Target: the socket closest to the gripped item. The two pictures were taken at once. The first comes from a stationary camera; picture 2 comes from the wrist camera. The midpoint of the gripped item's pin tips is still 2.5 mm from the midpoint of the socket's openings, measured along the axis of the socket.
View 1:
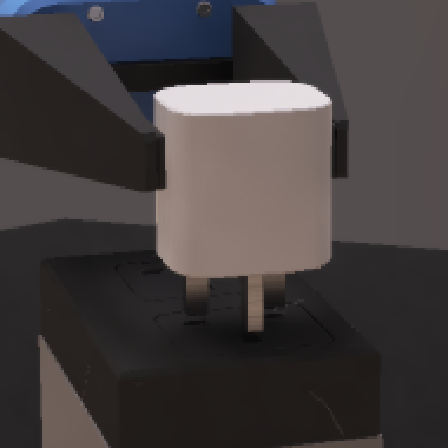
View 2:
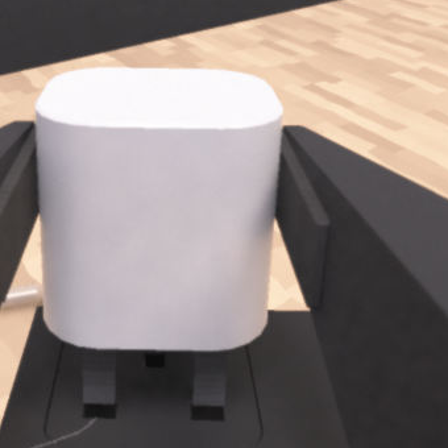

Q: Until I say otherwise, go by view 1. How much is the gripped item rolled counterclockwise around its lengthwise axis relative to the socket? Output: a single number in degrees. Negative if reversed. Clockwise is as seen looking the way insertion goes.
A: 0
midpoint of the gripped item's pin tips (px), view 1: (243, 320)
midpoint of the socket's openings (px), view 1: (243, 328)
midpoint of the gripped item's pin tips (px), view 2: (154, 366)
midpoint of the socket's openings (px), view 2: (154, 376)
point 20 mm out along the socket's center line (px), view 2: (155, 297)
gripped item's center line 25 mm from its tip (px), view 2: (156, 265)
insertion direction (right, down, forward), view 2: [-0.02, 0.96, 0.29]
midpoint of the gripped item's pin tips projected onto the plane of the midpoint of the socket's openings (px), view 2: (154, 376)
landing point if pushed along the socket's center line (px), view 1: (243, 328)

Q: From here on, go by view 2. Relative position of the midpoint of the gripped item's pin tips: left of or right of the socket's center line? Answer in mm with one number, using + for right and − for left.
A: 0
